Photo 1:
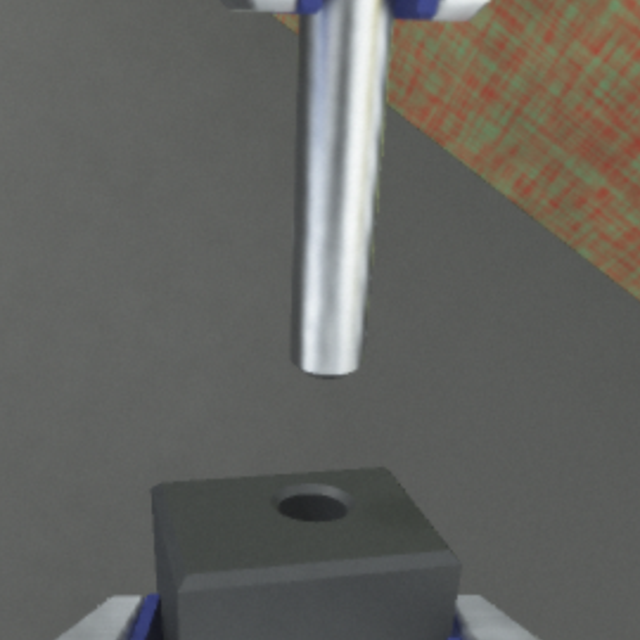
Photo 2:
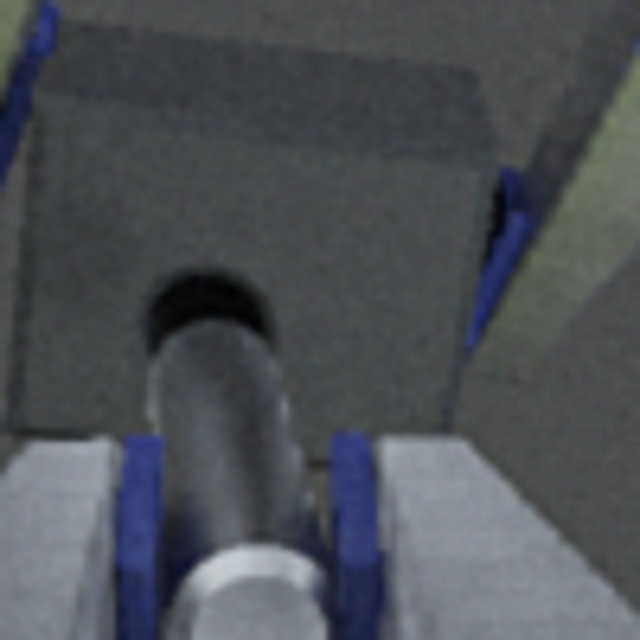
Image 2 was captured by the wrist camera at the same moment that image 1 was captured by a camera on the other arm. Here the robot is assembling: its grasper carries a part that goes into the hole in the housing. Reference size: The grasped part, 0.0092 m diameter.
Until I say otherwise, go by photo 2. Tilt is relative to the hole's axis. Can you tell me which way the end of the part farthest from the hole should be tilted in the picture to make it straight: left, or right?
Left
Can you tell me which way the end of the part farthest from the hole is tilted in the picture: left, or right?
Right
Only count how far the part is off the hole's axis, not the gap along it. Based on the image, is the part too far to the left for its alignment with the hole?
No
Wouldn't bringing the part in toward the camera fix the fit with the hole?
No
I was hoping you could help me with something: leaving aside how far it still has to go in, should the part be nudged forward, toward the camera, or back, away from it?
back
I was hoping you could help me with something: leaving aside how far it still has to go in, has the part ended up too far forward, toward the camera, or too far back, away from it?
forward
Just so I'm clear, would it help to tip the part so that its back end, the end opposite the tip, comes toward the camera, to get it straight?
No
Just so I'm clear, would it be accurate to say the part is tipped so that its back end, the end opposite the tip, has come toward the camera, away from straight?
Yes
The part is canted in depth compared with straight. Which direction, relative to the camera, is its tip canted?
Away from the camera
